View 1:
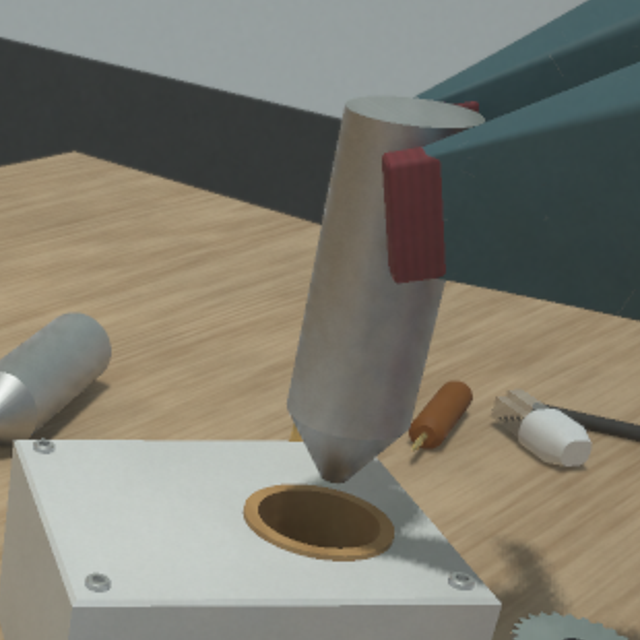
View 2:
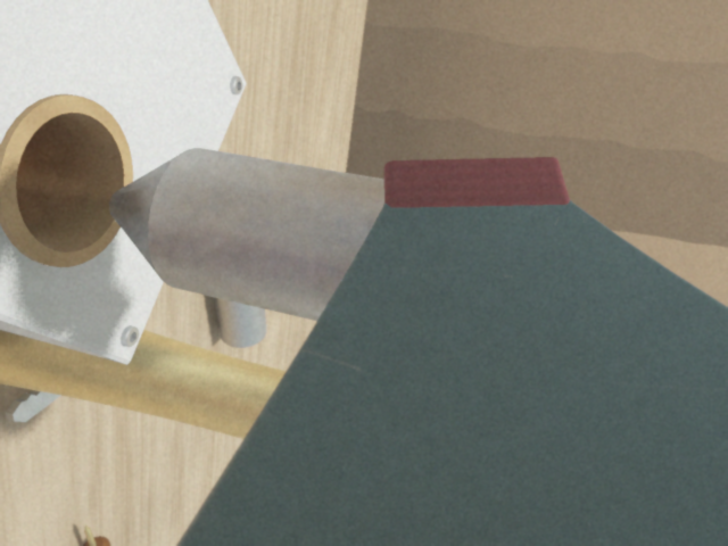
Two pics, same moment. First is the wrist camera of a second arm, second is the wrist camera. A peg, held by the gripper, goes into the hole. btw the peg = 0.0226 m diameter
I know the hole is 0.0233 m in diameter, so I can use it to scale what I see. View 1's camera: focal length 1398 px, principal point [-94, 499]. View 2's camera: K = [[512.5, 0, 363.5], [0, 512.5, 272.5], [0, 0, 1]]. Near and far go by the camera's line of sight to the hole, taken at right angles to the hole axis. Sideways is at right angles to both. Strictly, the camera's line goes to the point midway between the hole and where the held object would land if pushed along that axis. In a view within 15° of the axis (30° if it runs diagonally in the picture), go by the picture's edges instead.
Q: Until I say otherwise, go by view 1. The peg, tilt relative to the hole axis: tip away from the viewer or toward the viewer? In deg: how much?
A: 0°
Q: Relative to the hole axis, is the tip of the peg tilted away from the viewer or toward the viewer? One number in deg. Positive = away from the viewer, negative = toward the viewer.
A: 0
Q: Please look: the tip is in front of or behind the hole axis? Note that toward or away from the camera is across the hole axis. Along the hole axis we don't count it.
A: Behind
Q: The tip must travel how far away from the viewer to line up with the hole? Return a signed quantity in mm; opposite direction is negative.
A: -2
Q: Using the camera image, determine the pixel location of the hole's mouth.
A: [318, 518]
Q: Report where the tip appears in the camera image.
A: [333, 477]
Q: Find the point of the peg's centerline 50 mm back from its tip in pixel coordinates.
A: [389, 224]
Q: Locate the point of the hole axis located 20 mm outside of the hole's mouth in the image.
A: [339, 425]
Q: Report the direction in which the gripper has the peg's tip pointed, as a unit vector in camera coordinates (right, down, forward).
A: [-0.05, 0.88, 0.48]
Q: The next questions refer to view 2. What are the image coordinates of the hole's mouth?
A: [77, 184]
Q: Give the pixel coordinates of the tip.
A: [119, 204]
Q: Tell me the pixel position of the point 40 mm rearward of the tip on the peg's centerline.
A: [350, 251]
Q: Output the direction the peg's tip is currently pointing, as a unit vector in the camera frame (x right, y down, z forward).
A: [-0.96, -0.20, 0.19]
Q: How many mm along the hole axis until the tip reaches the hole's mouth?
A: 8 mm
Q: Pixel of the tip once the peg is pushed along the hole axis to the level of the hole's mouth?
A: [76, 195]
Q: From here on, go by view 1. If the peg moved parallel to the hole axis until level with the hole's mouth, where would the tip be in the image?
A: [325, 515]
